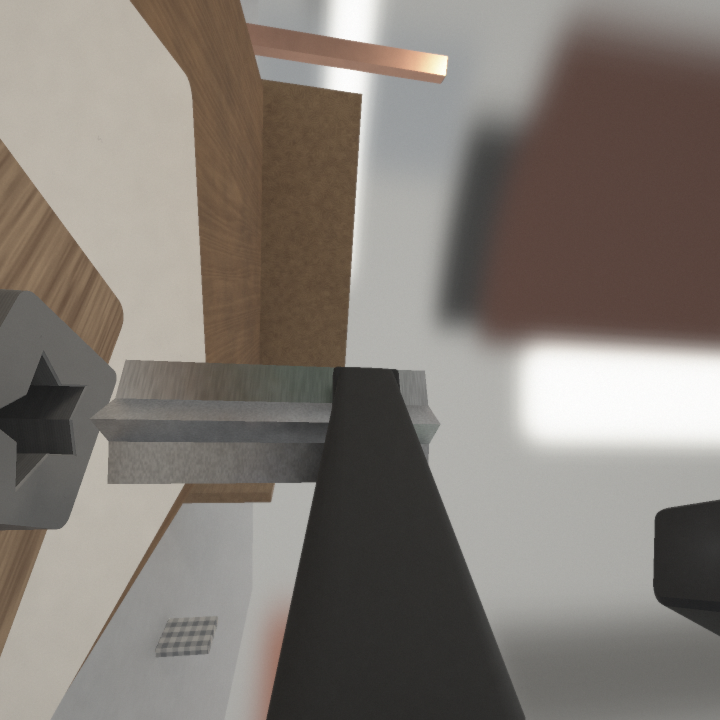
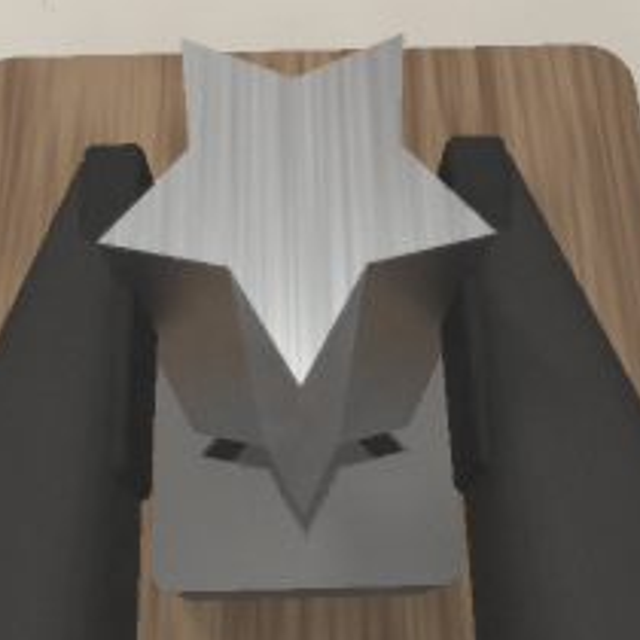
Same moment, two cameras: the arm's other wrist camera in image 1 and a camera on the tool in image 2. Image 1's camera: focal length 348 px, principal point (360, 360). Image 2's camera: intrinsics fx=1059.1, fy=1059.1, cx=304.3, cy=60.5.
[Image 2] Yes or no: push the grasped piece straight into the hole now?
Yes. It's lined up and straight, so push it straight in.

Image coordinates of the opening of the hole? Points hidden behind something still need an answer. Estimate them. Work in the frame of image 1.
(46, 419)

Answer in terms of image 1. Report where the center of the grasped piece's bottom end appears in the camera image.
(127, 420)

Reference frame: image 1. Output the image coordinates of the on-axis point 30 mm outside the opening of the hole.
(189, 421)

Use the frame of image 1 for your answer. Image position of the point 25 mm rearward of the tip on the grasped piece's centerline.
(240, 421)

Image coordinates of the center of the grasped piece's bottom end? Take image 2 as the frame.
(300, 393)

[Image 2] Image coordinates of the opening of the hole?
(303, 418)

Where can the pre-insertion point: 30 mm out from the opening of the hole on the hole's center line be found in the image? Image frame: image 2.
(302, 369)

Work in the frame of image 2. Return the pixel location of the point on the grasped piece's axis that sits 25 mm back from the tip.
(299, 342)

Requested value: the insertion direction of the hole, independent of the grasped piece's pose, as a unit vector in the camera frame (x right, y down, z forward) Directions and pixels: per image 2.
[0.00, 0.48, 0.88]

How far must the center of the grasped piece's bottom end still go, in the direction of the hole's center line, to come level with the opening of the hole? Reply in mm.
17 mm

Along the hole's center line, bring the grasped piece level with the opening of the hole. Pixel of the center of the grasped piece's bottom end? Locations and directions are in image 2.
(301, 418)

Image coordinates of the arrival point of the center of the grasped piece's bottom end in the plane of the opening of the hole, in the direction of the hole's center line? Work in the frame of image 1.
(46, 418)
